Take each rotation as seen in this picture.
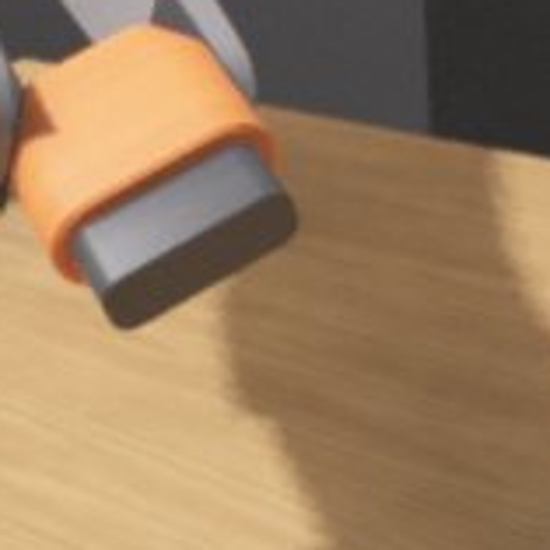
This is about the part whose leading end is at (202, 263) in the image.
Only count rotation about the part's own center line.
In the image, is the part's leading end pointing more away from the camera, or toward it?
Toward

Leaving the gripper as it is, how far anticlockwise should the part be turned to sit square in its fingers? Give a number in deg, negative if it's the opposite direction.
-31

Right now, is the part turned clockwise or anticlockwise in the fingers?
Anticlockwise
